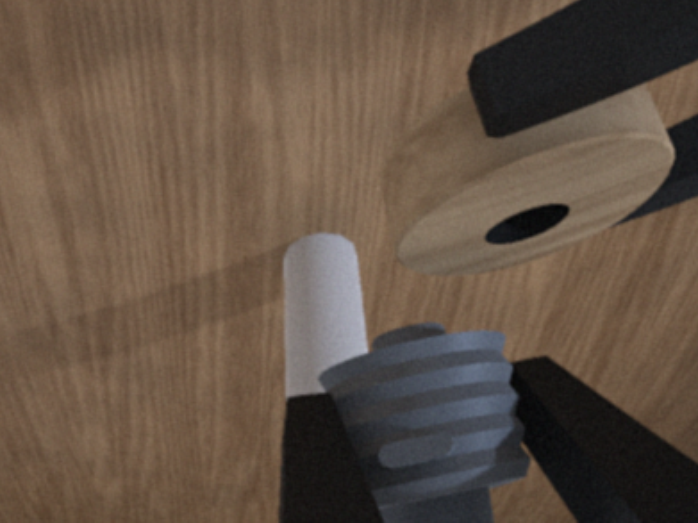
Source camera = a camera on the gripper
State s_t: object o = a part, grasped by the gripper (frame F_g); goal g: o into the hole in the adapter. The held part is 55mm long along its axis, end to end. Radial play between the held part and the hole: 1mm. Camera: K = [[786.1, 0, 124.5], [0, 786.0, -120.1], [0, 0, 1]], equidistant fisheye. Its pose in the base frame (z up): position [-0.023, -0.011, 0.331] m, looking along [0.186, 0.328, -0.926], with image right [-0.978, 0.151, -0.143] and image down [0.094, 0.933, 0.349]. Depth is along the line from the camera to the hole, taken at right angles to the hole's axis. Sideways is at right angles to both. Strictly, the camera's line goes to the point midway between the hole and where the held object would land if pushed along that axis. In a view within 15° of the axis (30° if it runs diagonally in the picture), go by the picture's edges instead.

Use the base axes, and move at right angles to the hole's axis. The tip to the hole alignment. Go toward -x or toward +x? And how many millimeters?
-x, 22.0 mm

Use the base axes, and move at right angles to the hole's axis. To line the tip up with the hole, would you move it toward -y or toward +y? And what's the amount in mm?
-y, 18.2 mm

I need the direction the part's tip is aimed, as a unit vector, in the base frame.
[0.09, -0.35, -0.93]

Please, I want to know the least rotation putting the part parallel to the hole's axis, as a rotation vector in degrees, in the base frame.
[0, 0, 0]

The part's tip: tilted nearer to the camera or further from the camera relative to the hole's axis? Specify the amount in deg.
0°

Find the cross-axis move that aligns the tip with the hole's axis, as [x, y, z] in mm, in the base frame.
[-22.0, -18.2, 5.1]

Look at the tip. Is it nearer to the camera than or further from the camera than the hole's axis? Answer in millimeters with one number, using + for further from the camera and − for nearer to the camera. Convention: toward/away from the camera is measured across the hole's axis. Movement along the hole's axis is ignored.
13.0

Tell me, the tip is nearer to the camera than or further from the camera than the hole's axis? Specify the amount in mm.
Further, 13.0 mm
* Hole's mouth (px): (527, 224)
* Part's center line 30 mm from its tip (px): (431, 483)
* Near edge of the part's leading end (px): (403, 326)
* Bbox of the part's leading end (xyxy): [372, 322, 442, 345]
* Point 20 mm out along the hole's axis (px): (555, 327)
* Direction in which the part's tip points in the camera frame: [-0.01, -0.65, 0.76]
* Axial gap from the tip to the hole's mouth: 10.5 mm
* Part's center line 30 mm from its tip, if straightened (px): (431, 484)
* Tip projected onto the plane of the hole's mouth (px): (398, 284)
